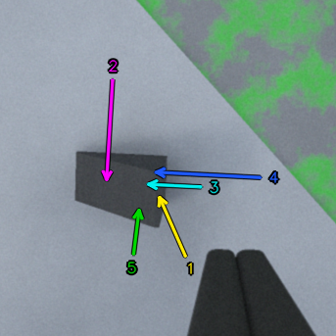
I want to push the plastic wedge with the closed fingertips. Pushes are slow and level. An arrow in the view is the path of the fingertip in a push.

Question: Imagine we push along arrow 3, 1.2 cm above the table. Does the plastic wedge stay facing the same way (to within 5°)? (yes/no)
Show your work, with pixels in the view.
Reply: The push goes from (200, 186) to (148, 184).
In the view, it goes mostly left.
The center of mass is at (130, 184).
The push's line passes through the center of mass.
Pushing left, through the center of mass, slides it with almost no turn.
Answer: yes
